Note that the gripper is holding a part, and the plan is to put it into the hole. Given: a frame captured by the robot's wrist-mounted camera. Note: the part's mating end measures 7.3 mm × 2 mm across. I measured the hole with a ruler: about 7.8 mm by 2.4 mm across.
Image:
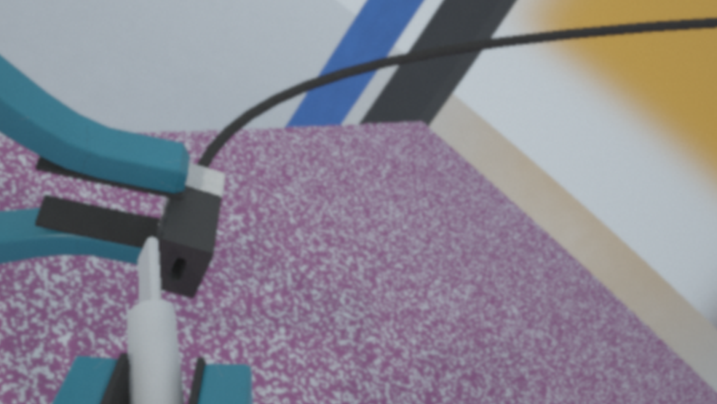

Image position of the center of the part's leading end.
(147, 249)
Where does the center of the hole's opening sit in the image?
(177, 270)
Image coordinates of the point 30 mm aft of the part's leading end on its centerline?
(156, 391)
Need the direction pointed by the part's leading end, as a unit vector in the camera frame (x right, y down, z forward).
[-0.20, -0.55, 0.81]
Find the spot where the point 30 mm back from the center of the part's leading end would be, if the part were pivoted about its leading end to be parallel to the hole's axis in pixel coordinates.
(115, 391)
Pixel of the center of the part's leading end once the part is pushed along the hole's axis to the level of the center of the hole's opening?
(152, 230)
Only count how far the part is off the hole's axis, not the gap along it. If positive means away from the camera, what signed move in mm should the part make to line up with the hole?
+10.4 mm
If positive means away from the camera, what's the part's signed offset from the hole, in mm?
-10.4 mm
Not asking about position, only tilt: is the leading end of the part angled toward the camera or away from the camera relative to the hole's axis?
away
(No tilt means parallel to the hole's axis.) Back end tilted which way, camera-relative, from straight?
Toward the camera.
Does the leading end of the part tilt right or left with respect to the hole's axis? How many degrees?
left, 12 deg
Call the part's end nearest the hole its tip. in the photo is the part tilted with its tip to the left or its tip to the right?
left
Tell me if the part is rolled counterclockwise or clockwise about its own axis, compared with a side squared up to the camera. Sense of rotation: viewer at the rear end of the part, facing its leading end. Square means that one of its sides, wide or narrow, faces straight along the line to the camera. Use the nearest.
clockwise
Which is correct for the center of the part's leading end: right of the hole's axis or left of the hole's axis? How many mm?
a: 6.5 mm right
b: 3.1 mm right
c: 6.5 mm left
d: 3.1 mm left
c
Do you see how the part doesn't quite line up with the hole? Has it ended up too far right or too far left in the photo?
It's ended up too far left.
